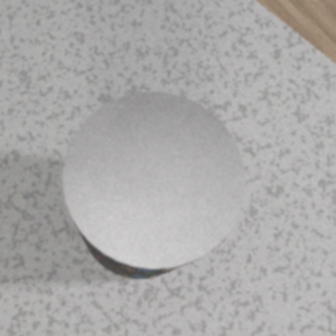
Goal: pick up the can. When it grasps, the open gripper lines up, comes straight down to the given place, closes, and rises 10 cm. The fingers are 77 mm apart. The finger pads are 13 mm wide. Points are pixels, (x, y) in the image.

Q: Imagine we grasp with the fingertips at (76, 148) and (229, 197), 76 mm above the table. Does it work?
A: Yes
